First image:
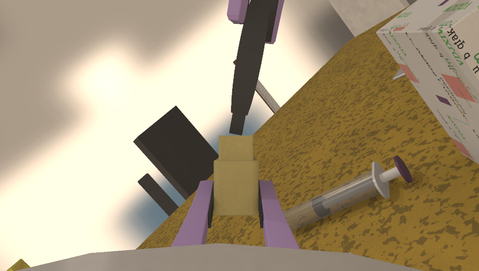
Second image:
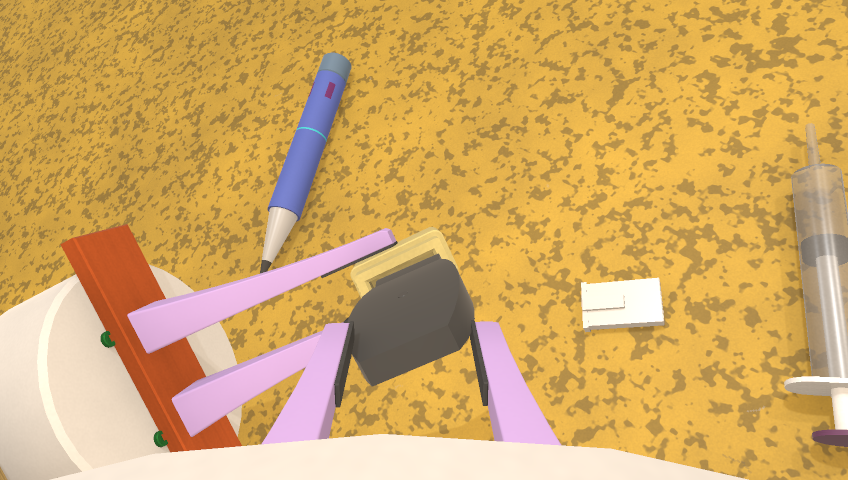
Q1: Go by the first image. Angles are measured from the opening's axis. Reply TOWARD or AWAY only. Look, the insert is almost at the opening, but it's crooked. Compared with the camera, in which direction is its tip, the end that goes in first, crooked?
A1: AWAY
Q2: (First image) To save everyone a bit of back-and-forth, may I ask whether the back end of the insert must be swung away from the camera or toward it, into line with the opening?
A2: Away
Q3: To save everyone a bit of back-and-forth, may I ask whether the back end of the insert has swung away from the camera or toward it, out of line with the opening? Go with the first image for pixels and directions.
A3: Toward
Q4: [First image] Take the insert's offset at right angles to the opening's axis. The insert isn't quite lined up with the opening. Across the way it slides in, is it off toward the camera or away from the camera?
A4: away
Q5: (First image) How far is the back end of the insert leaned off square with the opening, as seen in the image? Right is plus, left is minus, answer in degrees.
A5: 10.4°
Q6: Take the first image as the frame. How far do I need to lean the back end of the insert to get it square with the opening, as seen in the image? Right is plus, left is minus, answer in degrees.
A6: -10.4°
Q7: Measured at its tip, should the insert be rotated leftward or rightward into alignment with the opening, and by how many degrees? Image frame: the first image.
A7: Rightward, 10.4°
